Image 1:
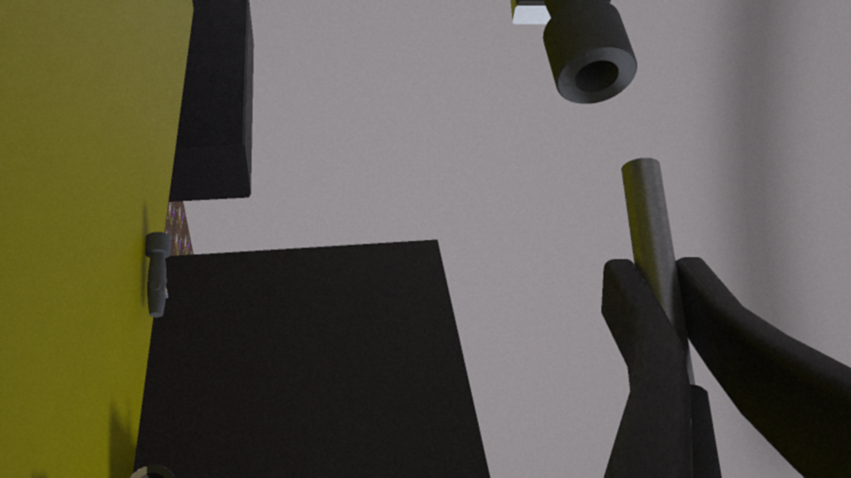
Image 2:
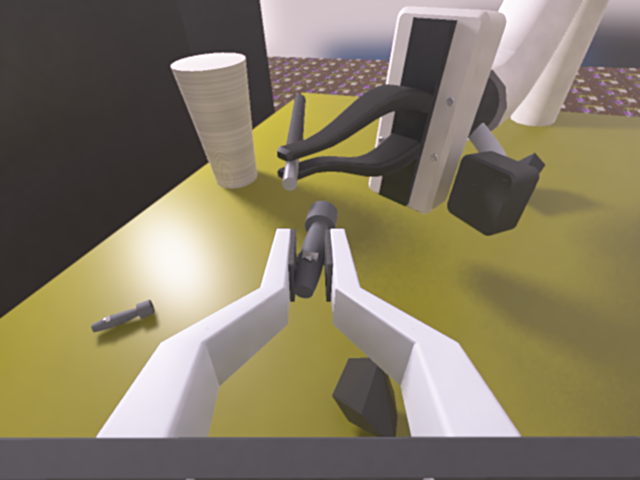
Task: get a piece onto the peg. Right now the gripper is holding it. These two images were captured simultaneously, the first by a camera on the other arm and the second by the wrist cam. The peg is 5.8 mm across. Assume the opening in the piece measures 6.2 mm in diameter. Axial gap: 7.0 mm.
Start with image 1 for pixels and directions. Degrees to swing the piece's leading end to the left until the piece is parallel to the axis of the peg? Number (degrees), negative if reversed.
8

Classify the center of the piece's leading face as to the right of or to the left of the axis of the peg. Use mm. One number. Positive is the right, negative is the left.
-4.3

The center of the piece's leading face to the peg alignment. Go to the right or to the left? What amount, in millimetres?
4.3 mm right

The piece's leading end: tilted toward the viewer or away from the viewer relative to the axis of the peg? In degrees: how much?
8 degrees toward

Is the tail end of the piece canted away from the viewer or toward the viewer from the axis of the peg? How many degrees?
8 degrees away

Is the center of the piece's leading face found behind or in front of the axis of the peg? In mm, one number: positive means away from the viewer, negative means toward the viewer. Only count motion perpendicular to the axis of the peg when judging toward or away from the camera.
-15.6

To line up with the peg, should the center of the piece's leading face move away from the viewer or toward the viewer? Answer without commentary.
Away

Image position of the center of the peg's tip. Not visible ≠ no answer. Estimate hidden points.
(640, 167)

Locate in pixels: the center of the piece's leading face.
(596, 76)

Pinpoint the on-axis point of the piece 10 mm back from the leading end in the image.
(581, 28)

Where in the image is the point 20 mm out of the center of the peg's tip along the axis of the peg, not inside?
(624, 58)

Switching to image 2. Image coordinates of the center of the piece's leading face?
(323, 212)

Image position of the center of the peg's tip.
(289, 183)

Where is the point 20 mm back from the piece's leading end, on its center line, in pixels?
(315, 246)

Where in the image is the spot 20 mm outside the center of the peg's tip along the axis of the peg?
(286, 210)

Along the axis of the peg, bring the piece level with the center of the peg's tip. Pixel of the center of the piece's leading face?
(323, 203)

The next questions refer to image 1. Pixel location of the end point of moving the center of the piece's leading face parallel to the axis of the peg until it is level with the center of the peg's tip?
(602, 119)

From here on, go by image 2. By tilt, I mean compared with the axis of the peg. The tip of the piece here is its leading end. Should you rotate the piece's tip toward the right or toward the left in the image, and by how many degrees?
Toward the left, 10°
